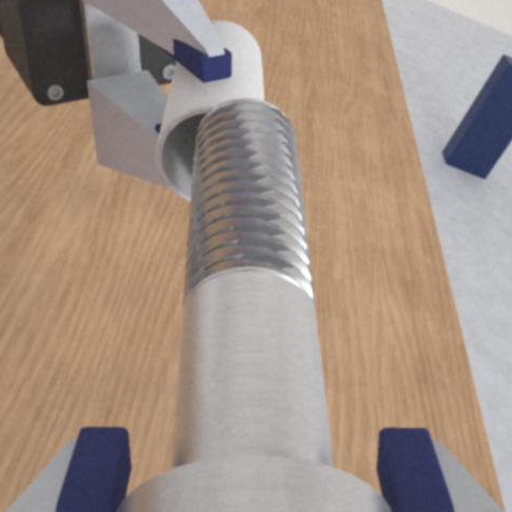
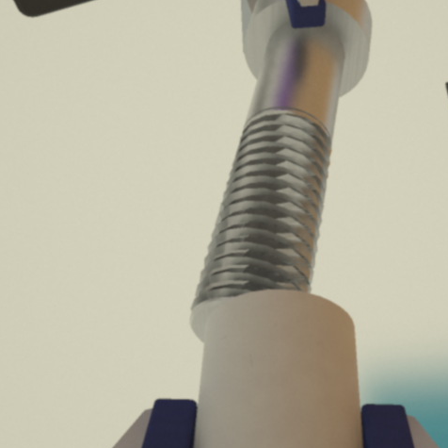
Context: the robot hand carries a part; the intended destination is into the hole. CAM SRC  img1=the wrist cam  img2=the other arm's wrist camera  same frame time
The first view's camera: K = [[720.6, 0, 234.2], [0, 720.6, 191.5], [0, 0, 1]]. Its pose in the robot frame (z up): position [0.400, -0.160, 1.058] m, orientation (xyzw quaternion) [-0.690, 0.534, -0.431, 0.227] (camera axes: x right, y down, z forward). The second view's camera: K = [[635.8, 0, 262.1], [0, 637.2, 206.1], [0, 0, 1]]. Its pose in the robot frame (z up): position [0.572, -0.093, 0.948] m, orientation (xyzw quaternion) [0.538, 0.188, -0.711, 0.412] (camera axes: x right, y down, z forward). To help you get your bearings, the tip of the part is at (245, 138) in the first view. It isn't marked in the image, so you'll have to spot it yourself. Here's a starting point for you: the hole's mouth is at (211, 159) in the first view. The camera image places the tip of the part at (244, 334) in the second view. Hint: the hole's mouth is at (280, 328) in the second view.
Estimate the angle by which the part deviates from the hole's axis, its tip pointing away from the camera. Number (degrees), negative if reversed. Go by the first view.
-8
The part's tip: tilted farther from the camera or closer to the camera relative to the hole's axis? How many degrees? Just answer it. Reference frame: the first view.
closer, 8 degrees
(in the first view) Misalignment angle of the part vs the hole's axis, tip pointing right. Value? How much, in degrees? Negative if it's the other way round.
-1
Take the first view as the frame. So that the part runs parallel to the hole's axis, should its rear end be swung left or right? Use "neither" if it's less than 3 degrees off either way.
neither
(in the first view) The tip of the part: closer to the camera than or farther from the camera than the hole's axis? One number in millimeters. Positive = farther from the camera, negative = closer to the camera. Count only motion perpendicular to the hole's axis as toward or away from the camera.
-6.3
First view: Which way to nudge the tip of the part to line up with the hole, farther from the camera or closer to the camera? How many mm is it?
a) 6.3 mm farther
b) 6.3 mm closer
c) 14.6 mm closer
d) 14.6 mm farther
a
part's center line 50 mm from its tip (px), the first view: (249, 334)
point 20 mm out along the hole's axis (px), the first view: (207, 210)
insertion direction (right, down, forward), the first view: [0.01, -0.50, 0.87]
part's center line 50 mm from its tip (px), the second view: (288, 132)
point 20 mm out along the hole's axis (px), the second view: (281, 227)
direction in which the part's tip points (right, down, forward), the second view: [-0.17, 0.75, -0.64]
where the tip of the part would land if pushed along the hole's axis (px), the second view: (243, 349)
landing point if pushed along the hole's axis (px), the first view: (245, 132)
